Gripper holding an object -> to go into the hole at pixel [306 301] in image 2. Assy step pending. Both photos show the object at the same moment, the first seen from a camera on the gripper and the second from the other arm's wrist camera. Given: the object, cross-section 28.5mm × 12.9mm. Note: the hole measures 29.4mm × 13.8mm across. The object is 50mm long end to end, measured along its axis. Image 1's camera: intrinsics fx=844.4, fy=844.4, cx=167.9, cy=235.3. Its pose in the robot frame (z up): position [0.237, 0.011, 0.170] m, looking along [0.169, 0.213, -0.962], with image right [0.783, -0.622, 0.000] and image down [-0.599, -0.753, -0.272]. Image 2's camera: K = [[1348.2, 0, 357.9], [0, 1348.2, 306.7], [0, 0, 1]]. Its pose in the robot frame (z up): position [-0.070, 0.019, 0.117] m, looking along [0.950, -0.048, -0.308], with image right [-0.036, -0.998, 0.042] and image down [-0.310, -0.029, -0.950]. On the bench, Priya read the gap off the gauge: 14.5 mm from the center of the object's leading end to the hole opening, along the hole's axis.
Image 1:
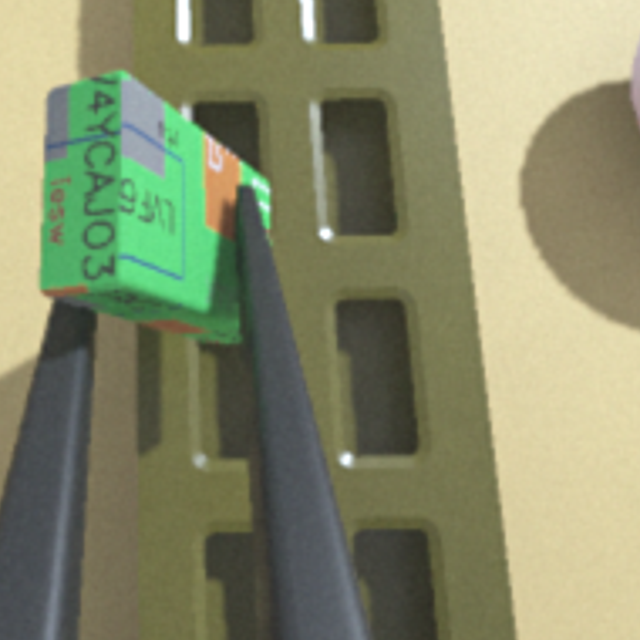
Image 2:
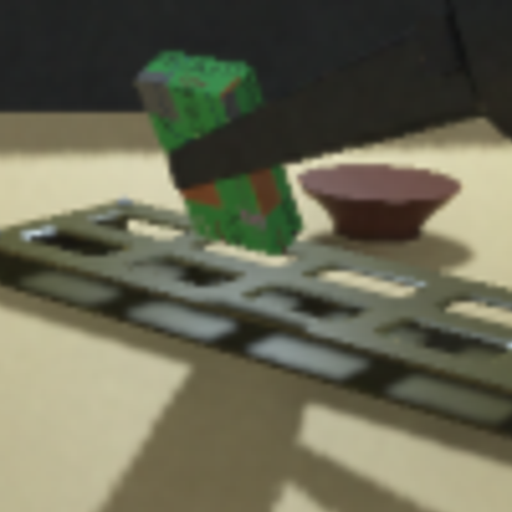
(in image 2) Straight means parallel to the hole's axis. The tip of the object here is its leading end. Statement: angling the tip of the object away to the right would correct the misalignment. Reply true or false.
false
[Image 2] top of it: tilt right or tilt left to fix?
right
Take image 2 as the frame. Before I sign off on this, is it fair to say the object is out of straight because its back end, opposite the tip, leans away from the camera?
No
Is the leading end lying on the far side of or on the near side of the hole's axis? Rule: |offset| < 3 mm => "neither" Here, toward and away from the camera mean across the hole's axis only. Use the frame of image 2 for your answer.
Far side
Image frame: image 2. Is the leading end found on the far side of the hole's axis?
Yes
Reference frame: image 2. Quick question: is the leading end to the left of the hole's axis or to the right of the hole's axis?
Left
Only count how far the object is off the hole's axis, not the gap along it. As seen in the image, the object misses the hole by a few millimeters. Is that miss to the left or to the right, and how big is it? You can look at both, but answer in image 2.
To the left, 14.7 mm
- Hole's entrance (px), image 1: (236, 378)
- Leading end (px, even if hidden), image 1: (237, 261)
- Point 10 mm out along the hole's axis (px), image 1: (240, 371)
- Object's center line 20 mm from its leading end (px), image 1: (186, 235)
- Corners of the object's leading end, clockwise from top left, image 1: (207, 192), (266, 183), (271, 336), (209, 340)
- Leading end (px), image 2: (250, 233)
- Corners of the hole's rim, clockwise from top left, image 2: (244, 295), (278, 284), (369, 307), (337, 320)
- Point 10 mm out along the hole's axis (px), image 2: (307, 264)
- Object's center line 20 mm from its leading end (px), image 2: (228, 171)
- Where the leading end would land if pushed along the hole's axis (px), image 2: (249, 286)
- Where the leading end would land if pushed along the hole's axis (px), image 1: (231, 279)
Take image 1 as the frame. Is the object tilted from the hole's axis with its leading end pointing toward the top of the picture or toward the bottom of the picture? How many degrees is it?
1 degree up
